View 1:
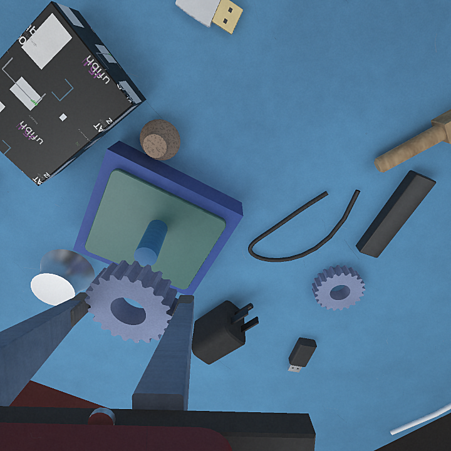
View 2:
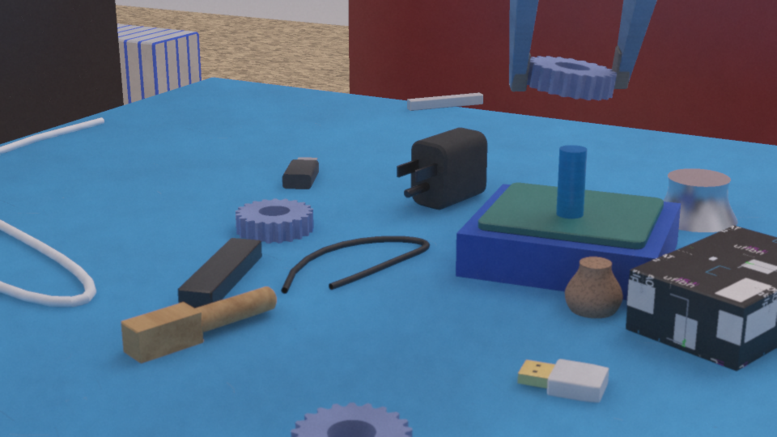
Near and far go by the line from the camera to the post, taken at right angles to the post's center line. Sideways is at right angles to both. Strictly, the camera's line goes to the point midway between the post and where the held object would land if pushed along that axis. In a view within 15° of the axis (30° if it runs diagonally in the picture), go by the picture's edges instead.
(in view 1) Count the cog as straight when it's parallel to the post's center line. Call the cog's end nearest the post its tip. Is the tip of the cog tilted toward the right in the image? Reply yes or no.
yes
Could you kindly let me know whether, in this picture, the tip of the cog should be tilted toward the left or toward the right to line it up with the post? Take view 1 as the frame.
The tip should be tilted toward the left.
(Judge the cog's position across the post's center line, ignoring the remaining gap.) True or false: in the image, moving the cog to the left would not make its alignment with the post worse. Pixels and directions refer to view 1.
True
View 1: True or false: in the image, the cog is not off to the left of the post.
True
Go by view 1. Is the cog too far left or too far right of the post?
right
